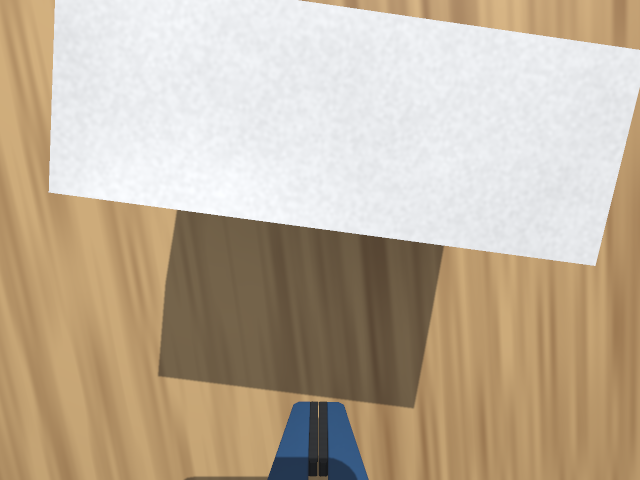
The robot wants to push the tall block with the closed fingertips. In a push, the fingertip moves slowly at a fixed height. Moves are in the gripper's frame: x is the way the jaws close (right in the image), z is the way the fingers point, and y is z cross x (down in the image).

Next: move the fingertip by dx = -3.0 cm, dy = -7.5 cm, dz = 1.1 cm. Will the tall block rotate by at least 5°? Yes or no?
Yes
